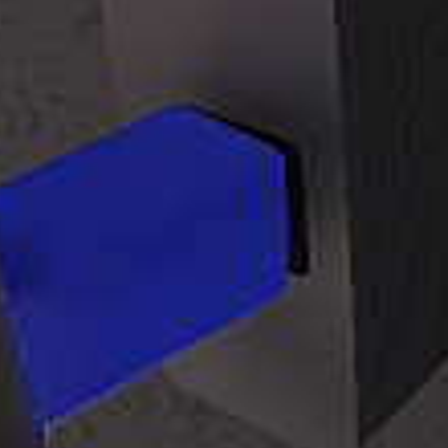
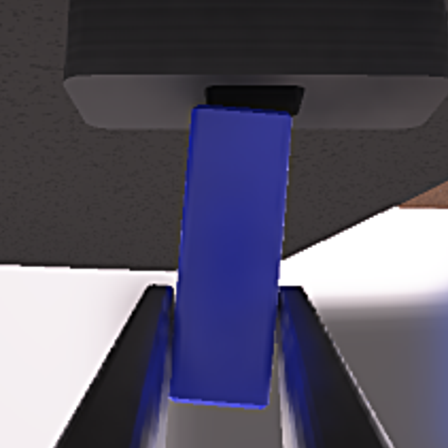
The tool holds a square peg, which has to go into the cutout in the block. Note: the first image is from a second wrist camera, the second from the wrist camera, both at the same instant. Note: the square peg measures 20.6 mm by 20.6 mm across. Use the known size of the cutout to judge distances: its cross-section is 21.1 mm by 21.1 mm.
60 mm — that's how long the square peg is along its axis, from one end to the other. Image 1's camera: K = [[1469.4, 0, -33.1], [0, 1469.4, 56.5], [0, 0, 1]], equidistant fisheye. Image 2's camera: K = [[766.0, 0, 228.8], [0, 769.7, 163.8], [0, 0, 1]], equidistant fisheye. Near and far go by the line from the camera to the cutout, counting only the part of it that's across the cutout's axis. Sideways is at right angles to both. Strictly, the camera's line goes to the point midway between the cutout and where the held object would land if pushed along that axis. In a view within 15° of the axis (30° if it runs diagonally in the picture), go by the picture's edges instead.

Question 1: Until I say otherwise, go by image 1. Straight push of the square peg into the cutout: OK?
Not yet. Swing the square peg's back end 8.7° toward the bottom of the picture, pivoting on its leading end. Move the square peg 3.6 mm away from the viewer. Then slide it straight in.
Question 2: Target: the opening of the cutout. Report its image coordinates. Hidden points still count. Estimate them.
(239, 190)
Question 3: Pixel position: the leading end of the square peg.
(233, 194)
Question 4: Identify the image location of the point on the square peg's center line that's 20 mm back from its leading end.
(109, 259)
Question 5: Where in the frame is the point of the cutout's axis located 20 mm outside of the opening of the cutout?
(136, 272)
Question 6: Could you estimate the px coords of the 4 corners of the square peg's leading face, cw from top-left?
(179, 104), (285, 154), (287, 285), (187, 229)
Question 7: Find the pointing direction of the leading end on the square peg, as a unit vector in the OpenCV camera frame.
[0.82, -0.33, 0.47]
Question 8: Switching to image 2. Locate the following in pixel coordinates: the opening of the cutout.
(253, 101)
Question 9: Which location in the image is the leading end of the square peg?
(241, 115)
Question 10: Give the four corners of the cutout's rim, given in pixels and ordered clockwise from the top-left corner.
(204, 85), (306, 85), (297, 116), (207, 116)
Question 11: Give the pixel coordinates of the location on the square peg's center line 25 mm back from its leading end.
(232, 232)
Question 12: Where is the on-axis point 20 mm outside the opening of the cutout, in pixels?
(254, 191)
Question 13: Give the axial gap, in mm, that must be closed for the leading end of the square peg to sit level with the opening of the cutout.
4.0 mm
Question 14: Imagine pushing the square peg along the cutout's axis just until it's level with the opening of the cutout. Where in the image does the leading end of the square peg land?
(241, 98)
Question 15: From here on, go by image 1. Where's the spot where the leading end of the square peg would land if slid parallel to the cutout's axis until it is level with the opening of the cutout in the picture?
(253, 178)
